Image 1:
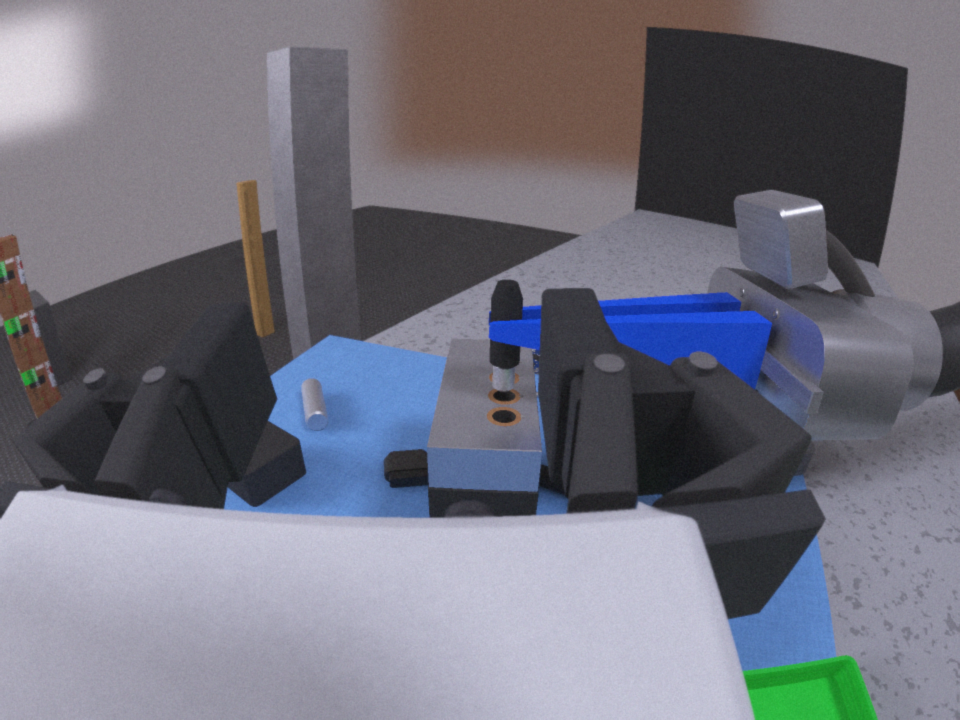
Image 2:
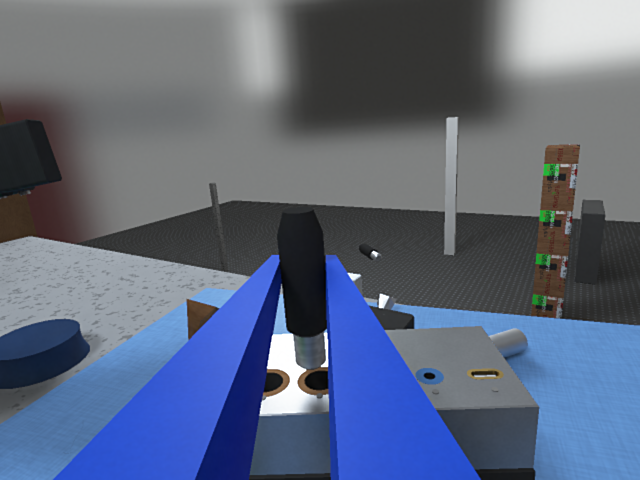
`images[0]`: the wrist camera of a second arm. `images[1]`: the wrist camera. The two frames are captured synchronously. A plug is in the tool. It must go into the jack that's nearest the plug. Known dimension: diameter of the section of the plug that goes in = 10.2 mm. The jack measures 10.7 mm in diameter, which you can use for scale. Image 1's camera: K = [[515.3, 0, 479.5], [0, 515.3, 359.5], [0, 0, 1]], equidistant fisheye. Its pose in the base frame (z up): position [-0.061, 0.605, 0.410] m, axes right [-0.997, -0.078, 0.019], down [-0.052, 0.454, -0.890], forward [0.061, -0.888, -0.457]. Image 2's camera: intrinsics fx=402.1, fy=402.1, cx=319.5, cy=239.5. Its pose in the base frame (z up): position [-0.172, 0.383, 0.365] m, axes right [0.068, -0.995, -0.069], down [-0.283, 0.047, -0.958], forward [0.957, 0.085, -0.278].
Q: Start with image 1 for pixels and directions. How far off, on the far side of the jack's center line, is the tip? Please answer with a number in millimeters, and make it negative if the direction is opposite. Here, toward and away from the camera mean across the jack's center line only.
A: -2.7

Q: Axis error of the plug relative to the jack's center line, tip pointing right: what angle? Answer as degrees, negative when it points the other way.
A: 0

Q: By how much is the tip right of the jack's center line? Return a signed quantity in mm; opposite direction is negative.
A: -0.7
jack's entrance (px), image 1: [504, 395]
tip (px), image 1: [503, 388]
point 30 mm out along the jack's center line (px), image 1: [507, 338]
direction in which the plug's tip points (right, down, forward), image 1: [-0.02, 0.89, 0.46]
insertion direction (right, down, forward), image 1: [-0.02, 0.89, 0.46]
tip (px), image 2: [311, 363]
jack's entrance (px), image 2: [320, 380]
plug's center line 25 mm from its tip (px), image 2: [305, 292]
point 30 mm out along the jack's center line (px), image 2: [313, 295]
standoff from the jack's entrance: 5.8 mm
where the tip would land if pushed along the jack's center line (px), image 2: [312, 379]
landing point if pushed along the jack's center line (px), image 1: [502, 398]
